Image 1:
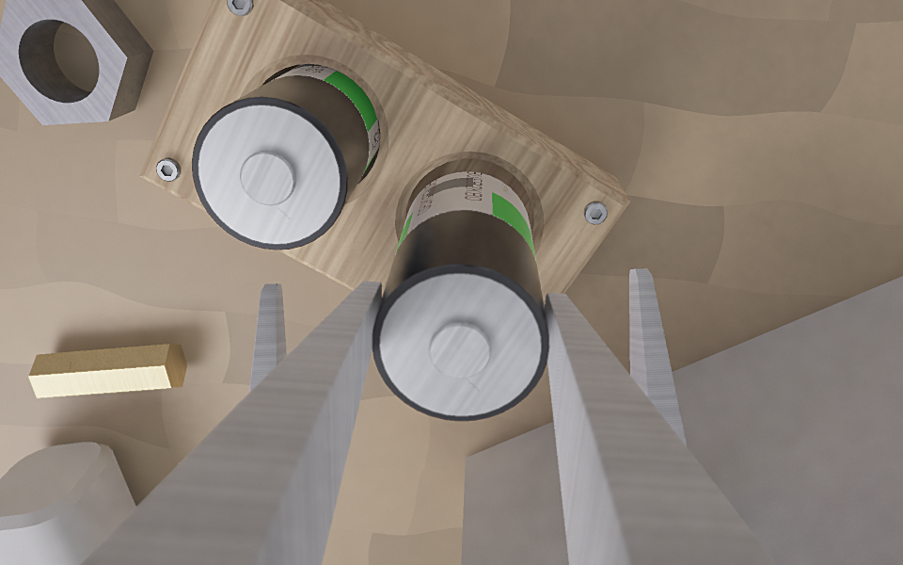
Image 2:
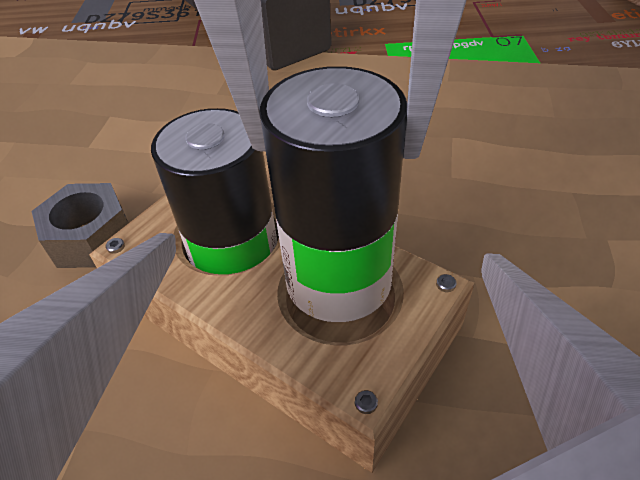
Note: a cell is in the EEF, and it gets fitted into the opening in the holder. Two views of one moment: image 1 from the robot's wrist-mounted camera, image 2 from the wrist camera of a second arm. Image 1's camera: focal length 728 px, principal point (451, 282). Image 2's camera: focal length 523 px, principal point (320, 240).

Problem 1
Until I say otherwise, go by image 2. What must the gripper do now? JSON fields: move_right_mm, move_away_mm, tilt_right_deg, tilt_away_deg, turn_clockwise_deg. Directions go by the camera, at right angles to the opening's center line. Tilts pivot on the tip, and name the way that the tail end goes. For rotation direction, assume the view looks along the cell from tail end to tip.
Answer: {"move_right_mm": 0.3, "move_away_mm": -0.1, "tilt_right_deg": 0, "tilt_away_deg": 0, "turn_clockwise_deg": 0}
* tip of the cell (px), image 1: (467, 232)
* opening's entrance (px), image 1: (469, 224)
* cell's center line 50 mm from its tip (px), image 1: (460, 348)
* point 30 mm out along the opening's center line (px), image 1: (466, 280)
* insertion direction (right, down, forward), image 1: [0.04, -0.40, 0.92]
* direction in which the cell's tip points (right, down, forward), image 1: [0.04, -0.40, 0.92]
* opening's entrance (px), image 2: (340, 290)
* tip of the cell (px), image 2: (338, 278)
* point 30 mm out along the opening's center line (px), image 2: (337, 204)
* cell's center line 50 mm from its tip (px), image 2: (333, 103)
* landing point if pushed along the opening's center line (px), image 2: (339, 290)
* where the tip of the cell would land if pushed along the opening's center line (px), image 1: (467, 224)
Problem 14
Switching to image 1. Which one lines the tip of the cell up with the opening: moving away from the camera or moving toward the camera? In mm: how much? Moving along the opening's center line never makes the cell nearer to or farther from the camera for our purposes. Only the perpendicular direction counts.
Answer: 0.0 mm
